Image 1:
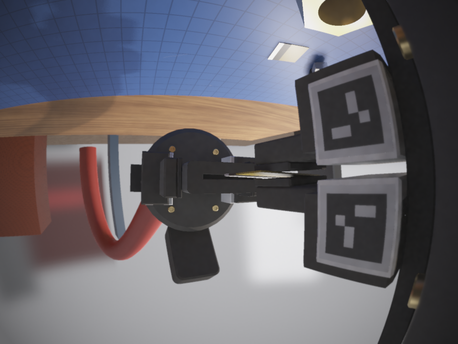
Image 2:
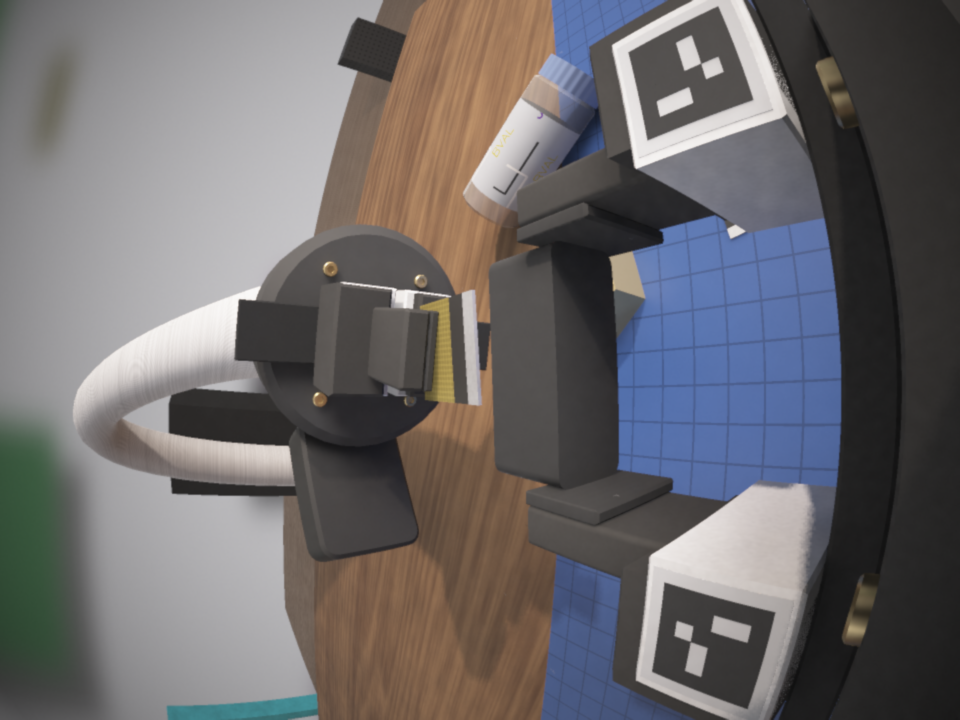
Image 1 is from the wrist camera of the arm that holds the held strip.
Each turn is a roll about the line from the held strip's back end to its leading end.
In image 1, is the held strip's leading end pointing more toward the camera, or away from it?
away
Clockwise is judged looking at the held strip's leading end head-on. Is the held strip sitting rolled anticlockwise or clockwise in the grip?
anticlockwise
